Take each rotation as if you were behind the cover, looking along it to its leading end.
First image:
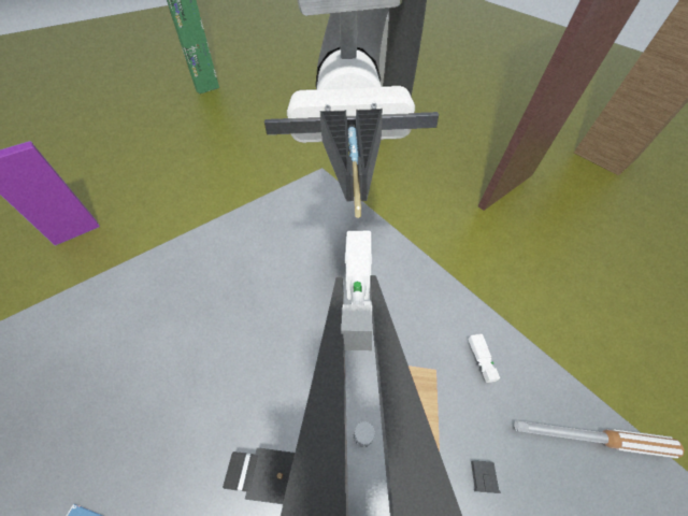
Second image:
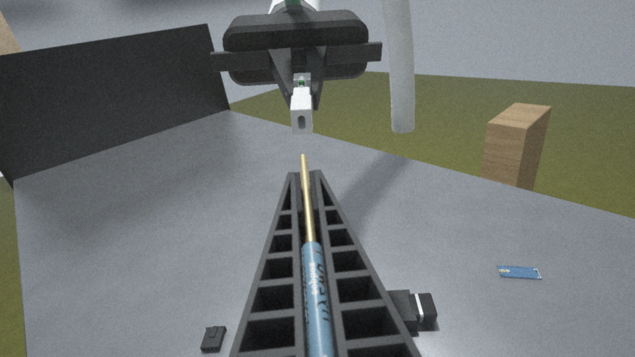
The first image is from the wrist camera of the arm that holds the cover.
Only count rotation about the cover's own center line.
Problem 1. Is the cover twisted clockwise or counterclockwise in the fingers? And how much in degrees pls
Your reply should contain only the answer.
0 degrees
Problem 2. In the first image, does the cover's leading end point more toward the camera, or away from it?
away
